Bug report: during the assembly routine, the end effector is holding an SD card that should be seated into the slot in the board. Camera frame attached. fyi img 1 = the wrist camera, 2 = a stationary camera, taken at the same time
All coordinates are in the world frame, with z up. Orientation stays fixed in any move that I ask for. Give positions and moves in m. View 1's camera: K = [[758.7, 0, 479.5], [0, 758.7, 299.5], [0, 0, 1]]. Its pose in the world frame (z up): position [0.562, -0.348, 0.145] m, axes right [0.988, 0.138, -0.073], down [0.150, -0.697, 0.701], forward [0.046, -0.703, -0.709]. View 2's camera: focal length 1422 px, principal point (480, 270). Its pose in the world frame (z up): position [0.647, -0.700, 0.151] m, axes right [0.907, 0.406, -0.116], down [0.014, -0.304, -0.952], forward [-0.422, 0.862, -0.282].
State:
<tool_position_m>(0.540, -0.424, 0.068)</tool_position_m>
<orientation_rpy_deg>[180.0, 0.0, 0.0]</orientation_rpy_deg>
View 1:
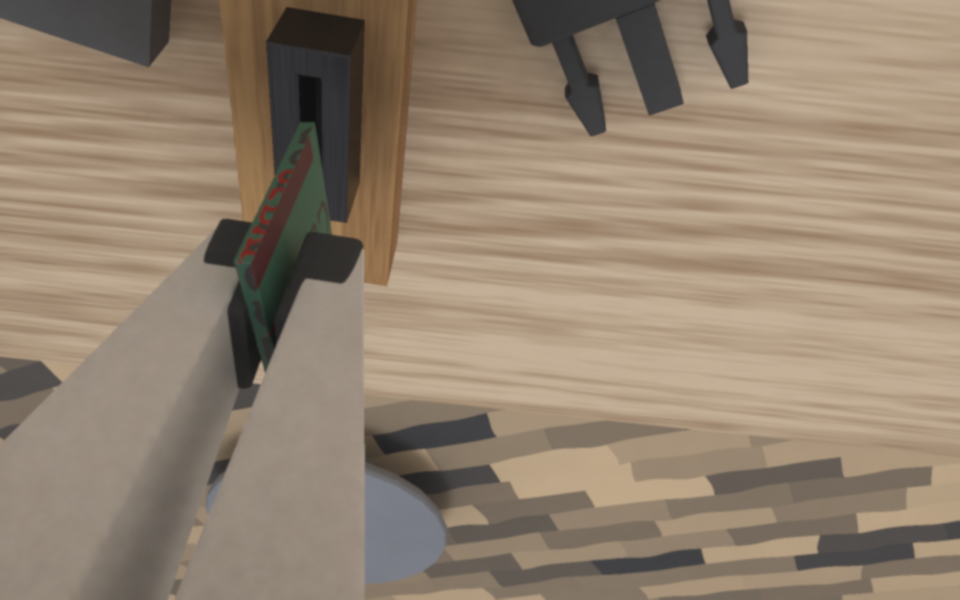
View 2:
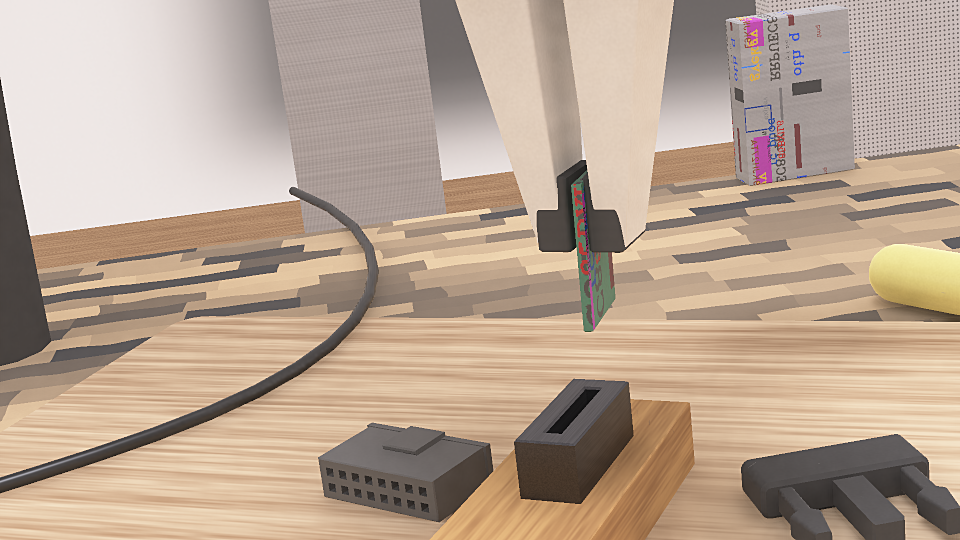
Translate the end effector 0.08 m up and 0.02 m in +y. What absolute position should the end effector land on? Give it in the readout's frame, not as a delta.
(0.540, -0.404, 0.148)
